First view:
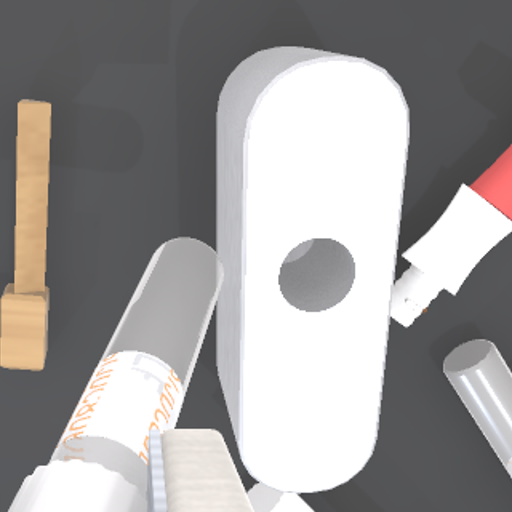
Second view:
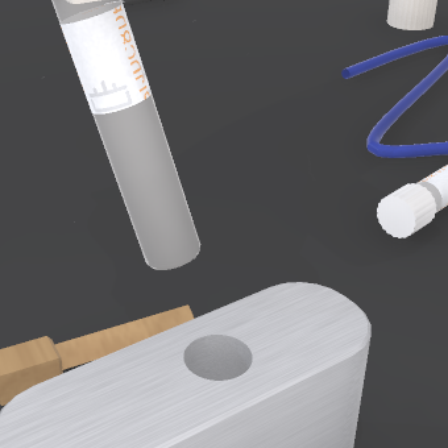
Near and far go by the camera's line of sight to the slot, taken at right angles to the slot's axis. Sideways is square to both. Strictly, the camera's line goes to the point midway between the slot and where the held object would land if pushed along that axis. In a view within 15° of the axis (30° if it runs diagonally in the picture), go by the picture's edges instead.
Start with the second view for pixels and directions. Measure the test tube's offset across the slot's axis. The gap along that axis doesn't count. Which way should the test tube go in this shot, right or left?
It should go right.

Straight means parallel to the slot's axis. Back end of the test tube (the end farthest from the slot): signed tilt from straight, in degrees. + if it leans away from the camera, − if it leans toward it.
7.2°

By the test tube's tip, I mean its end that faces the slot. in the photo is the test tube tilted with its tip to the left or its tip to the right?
right

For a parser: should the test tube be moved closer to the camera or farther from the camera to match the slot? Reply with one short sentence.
It should be moved closer to the camera.

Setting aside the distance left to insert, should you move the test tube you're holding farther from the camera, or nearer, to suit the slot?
Nearer

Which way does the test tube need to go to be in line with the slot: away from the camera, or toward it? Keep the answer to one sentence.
It needs to go toward the camera.
